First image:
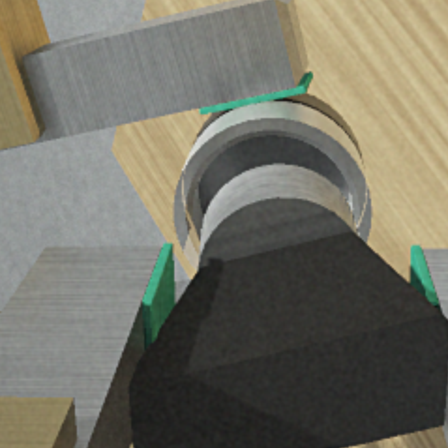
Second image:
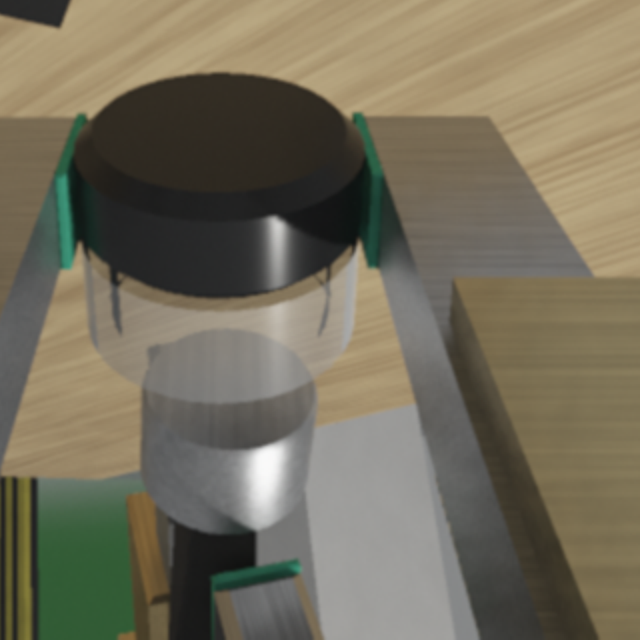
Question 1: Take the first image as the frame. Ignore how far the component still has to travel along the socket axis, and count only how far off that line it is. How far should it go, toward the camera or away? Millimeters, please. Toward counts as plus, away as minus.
-2 mm
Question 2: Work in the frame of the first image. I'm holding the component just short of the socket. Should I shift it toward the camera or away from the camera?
I should shift it away from the camera.
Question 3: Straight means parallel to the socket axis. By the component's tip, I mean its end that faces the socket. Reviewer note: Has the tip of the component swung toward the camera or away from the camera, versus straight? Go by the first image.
The tip has swung 2° toward the camera.
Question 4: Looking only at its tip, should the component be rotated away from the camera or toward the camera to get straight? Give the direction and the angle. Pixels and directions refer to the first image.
Away from the camera, 2°
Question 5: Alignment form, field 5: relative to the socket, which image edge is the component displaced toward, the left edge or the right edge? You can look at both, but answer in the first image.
Right edge
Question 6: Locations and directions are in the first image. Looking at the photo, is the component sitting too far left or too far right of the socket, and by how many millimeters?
Too far right, 1 mm
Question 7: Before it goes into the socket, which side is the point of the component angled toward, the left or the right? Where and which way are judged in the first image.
It's angled toward the left.
